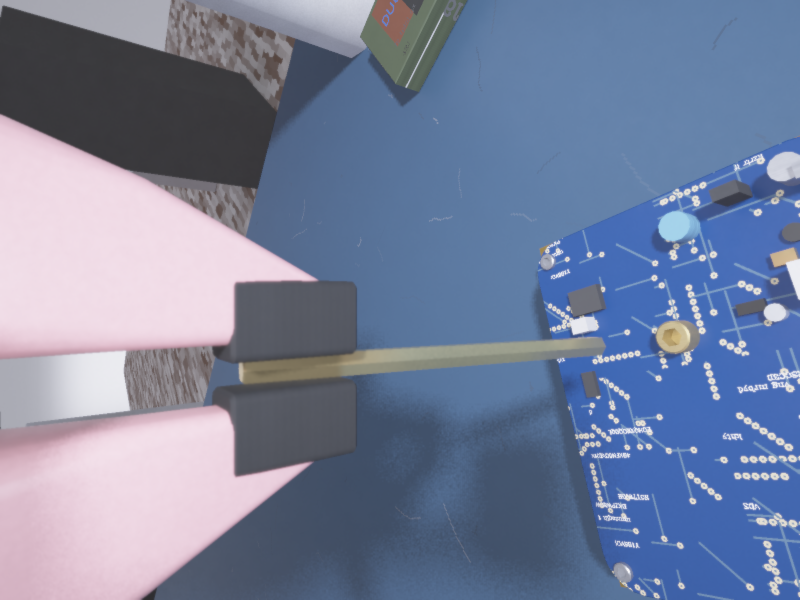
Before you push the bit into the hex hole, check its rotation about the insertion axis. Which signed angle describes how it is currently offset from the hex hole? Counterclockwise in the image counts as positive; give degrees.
-16°

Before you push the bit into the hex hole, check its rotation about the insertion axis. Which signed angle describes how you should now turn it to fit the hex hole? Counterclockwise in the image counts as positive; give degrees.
+16°

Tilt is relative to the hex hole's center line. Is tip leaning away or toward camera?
toward

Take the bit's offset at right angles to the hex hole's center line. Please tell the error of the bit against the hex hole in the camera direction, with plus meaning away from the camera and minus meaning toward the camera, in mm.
+2 mm

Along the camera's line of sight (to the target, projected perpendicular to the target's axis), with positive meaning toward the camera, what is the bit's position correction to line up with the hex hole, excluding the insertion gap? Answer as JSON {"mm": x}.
{"mm": 2}

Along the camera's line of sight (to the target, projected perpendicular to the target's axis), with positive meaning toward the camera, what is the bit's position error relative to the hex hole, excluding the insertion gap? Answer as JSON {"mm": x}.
{"mm": -2}

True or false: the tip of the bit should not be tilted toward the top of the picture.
False

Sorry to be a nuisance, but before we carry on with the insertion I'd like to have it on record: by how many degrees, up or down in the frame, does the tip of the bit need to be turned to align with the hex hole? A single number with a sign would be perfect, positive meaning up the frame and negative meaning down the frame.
+2°

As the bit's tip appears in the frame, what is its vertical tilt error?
Tip tilted down
